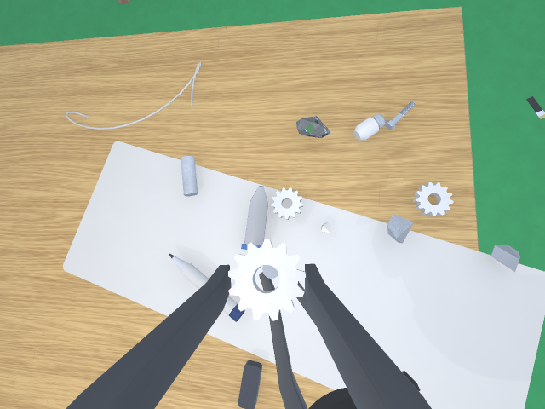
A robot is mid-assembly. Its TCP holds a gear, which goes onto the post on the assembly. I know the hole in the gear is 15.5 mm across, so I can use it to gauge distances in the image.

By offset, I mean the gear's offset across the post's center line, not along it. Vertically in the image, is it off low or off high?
Low
